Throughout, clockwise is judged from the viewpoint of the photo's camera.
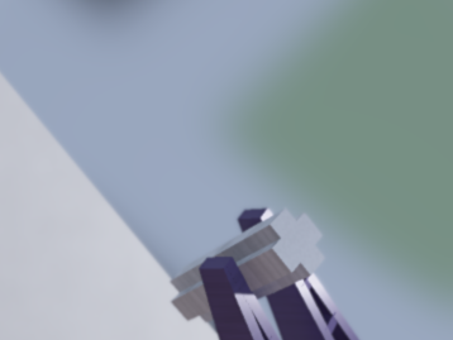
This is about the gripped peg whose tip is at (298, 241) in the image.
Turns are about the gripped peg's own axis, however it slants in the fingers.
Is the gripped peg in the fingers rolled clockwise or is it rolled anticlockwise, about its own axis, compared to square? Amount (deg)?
5° clockwise
